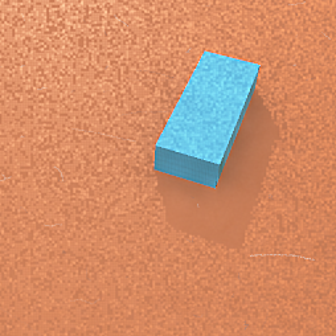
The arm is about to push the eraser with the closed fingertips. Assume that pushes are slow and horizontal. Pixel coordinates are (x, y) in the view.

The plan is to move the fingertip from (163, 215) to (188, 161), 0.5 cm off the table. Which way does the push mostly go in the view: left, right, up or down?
up

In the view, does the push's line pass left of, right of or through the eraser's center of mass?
Through it

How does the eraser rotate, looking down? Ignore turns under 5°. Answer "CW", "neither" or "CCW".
neither
